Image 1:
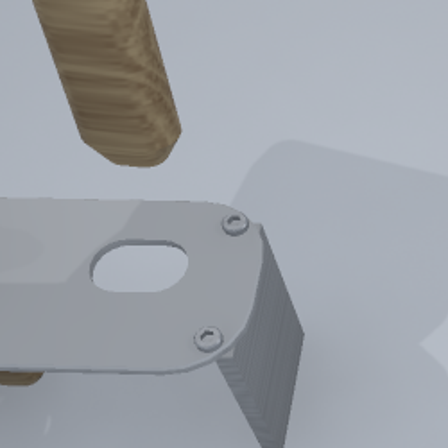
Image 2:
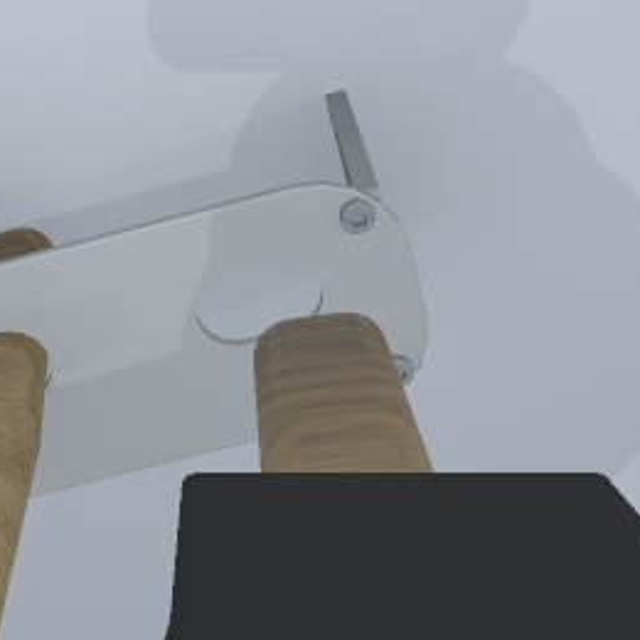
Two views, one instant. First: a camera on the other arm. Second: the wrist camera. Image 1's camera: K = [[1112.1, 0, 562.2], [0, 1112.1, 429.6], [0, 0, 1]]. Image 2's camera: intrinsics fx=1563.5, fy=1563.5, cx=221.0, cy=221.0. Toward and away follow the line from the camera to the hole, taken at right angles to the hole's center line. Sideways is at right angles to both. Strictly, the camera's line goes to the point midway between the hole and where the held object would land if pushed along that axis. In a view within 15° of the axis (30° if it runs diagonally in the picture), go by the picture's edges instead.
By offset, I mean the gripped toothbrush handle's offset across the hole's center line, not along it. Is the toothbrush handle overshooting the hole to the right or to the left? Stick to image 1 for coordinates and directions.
right
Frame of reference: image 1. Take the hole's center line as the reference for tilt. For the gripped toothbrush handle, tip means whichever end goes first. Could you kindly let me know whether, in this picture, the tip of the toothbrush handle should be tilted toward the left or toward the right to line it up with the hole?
The tip should be tilted toward the right.
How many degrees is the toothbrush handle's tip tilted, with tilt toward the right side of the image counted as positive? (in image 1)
-8°
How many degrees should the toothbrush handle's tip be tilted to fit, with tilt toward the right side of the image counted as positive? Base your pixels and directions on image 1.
8°
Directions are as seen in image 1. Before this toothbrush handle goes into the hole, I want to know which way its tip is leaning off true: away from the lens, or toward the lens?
Toward the lens
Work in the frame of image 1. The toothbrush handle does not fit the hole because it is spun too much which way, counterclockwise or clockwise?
clockwise
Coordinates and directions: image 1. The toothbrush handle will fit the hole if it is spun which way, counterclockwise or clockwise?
counterclockwise
